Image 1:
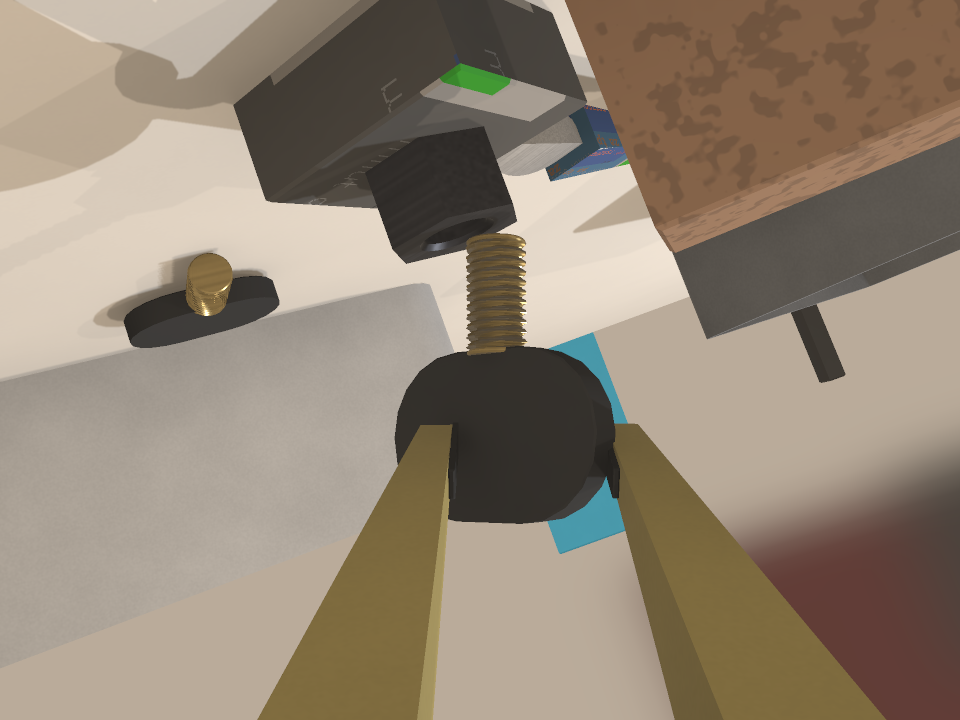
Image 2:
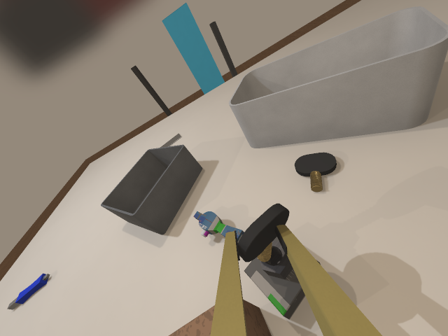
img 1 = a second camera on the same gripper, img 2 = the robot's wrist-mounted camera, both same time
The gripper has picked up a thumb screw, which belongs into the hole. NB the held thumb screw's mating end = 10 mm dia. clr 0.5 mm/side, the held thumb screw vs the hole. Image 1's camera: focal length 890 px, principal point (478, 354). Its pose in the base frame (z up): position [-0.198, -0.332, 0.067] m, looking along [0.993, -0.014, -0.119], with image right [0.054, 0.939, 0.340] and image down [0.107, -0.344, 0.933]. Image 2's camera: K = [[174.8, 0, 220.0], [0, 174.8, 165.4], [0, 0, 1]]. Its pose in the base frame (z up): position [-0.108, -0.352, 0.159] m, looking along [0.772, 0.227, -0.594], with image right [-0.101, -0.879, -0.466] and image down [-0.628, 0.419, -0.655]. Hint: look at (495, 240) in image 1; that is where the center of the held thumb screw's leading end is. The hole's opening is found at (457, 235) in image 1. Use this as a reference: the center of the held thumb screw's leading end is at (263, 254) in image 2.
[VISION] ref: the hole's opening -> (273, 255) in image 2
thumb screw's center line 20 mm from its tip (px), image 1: (496, 362)
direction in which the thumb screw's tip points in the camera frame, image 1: [-0.01, -0.99, 0.13]
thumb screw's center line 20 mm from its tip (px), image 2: (264, 241)
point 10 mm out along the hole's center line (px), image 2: (268, 250)
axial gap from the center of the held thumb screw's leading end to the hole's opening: 2.7 mm
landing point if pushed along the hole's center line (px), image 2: (264, 256)
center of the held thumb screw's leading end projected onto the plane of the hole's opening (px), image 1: (490, 225)
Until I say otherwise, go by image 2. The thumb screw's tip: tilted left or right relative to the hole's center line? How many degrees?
20° left
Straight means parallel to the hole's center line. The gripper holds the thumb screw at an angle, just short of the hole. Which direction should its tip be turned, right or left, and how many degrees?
Right, 20 degrees
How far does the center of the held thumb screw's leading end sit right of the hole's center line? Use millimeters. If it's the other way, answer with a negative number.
-5.7
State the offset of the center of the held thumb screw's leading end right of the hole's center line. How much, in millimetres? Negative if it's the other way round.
-5.7
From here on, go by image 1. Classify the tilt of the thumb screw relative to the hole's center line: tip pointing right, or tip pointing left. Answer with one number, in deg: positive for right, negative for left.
19
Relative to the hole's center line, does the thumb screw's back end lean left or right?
left
